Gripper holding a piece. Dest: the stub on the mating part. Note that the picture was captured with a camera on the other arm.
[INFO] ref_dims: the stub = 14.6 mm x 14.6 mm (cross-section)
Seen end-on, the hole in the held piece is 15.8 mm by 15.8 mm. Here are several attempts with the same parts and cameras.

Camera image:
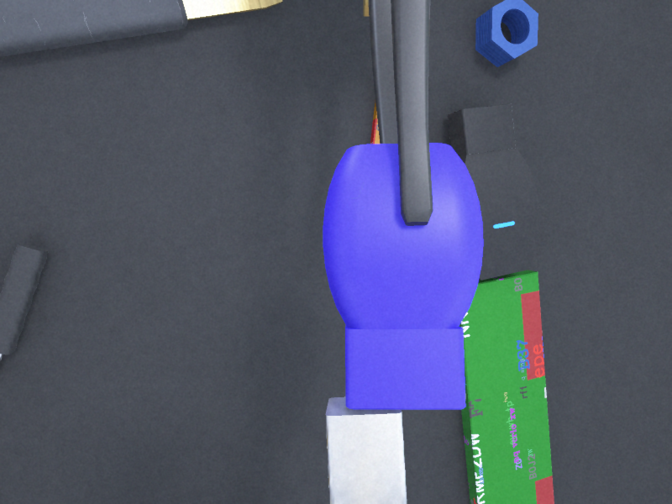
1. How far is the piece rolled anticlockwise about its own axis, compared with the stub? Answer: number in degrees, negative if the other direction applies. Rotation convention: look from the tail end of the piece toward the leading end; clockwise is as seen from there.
0
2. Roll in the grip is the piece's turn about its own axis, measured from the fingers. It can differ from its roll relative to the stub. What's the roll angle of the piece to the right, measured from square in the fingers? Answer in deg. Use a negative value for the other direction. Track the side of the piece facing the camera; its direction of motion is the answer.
0
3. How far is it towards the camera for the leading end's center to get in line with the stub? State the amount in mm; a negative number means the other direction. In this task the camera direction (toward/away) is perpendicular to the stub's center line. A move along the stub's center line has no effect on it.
4.7
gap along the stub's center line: 0.6 mm

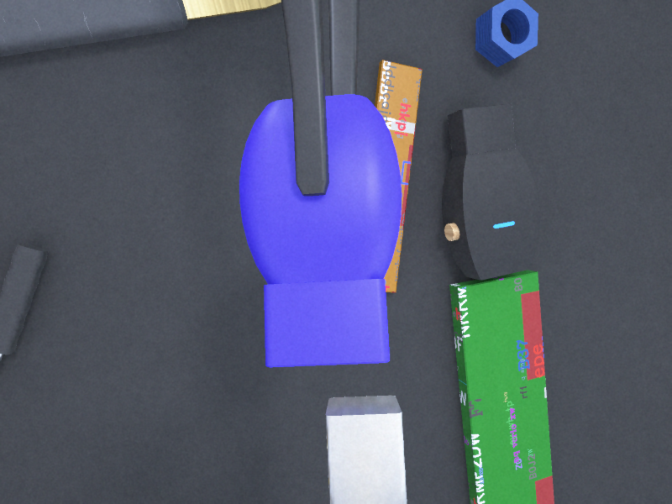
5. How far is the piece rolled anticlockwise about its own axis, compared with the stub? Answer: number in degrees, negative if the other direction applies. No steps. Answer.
-2
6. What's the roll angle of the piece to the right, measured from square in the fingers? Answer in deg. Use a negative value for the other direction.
7
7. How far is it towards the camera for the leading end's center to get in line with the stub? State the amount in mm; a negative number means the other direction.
-0.9
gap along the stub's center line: 9.6 mm

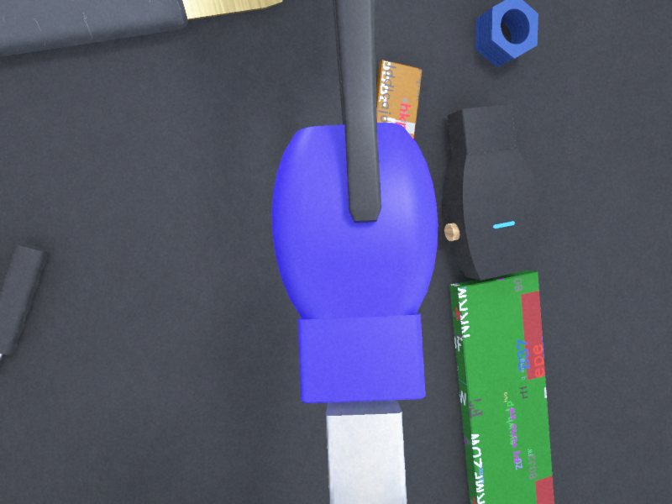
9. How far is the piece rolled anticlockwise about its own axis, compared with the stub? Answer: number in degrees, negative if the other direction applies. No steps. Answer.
0
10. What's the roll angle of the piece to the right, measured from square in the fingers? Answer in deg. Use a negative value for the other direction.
0
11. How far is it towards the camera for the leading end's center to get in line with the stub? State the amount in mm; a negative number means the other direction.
0.0
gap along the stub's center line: 3.4 mm

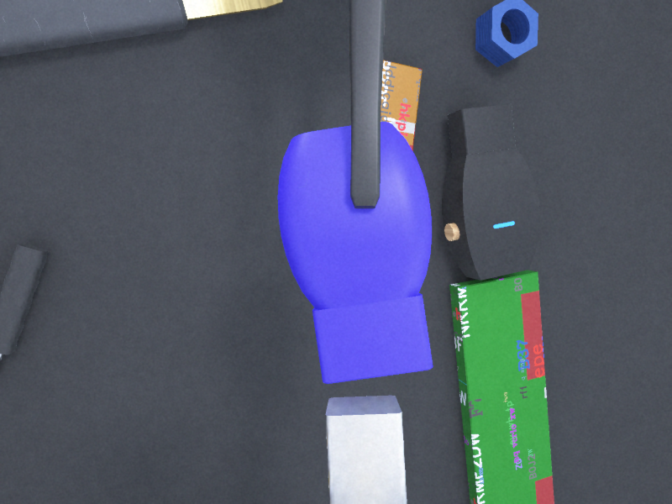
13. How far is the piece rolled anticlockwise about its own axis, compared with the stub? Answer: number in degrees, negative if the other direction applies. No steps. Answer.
0
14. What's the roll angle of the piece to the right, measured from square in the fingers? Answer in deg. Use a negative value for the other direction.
-1
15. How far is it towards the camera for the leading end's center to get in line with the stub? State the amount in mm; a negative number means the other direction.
9.8
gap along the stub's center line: 6.5 mm

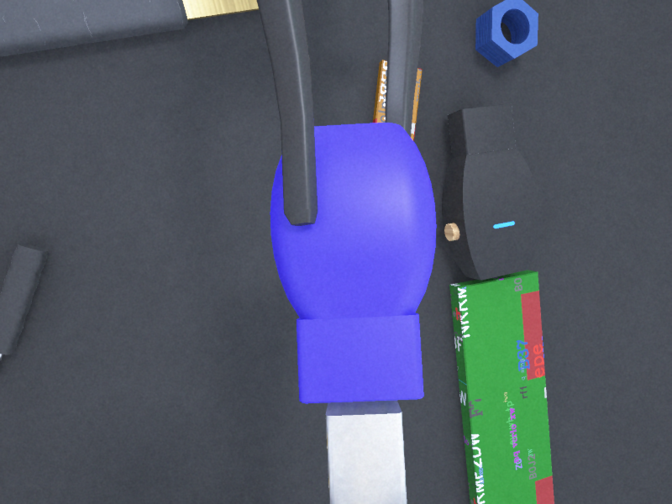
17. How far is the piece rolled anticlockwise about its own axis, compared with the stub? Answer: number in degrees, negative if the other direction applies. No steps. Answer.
0
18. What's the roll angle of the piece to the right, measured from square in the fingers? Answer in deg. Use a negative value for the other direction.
30
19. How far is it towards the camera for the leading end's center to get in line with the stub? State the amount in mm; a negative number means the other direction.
0.0
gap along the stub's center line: 3.4 mm

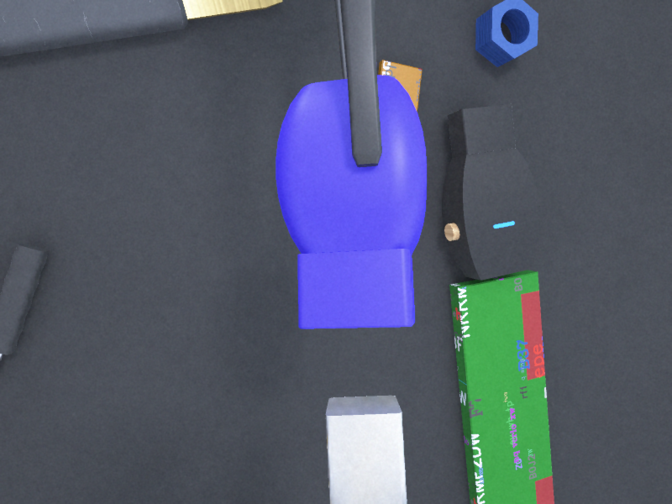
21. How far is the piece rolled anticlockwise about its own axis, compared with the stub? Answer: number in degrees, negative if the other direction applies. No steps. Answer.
-9
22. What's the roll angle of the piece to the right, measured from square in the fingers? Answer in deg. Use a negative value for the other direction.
-9
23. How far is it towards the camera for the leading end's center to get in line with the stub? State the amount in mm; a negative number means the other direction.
5.4
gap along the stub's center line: 15.7 mm

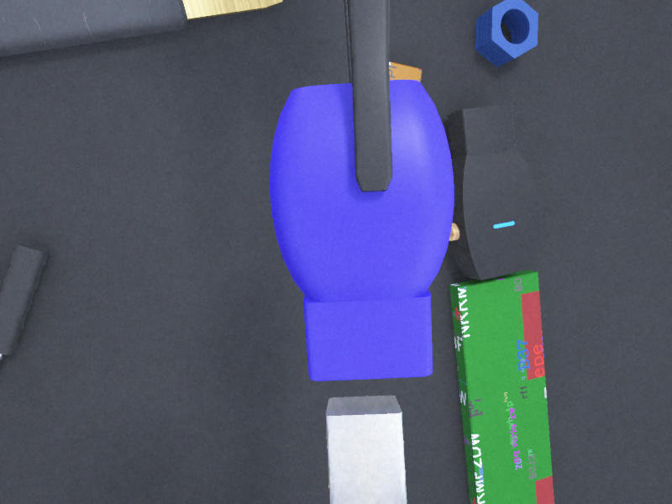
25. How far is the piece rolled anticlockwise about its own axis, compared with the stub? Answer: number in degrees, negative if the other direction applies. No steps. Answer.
-1
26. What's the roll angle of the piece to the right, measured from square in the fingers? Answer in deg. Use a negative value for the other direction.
0
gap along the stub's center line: 10.2 mm

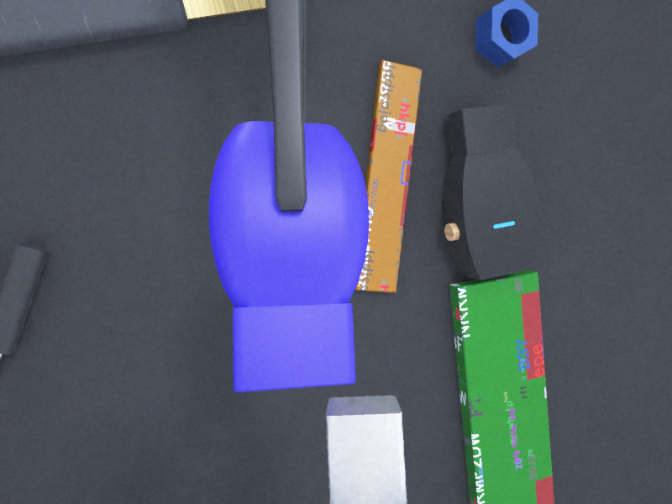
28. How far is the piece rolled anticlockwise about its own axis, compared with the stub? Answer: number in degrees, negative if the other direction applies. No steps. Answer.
13
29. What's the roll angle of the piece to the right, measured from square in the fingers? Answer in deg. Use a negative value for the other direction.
8
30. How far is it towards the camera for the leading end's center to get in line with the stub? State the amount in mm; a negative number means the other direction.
1.5
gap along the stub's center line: 5.4 mm
